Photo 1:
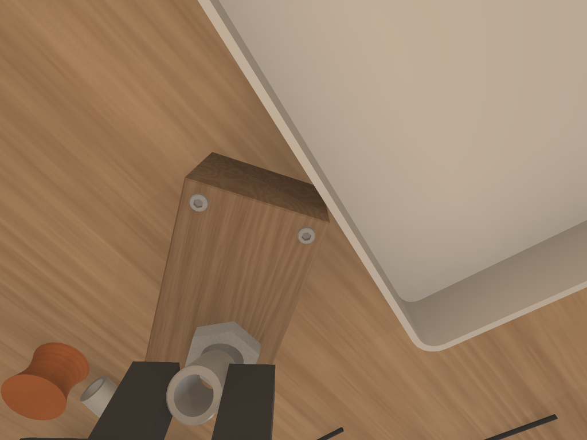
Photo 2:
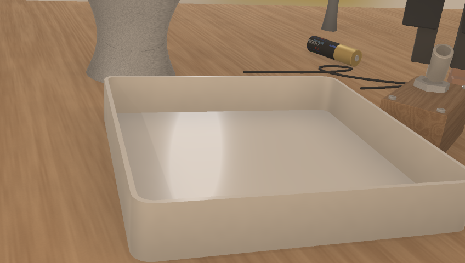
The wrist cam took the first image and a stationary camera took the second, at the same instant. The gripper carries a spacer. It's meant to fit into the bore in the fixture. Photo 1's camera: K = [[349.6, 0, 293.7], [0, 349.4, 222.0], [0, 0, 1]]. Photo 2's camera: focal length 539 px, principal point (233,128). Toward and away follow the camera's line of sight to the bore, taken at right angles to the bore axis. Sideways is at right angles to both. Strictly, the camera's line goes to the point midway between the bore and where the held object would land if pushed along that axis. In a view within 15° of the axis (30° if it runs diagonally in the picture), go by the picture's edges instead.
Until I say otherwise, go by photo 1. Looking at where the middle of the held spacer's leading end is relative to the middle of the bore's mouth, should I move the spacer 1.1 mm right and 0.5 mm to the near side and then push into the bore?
Not yet. Tilt the spacer's rear end 8 degrees right and 34 degrees to the far side, pivoting on its tip. Then make that move, and slide it straight in.
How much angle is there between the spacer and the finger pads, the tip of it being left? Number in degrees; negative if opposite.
0
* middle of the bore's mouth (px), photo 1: (221,360)
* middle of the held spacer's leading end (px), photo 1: (214,372)
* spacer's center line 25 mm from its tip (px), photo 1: (194,394)
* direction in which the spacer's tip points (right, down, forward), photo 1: [-0.02, 0.20, 0.98]
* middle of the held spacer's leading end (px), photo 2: (435,74)
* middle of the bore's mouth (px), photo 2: (432,81)
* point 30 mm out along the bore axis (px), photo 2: (442,40)
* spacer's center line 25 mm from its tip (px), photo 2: (443,51)
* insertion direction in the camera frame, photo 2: [-0.09, 0.92, 0.38]
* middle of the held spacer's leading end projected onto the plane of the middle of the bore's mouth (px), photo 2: (434,81)
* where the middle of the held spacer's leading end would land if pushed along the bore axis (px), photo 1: (218,360)
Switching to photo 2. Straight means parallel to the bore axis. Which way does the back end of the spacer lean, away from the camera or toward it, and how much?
Toward the camera, 35 degrees.
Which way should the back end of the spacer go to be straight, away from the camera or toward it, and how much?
Away from the camera, 35 degrees.
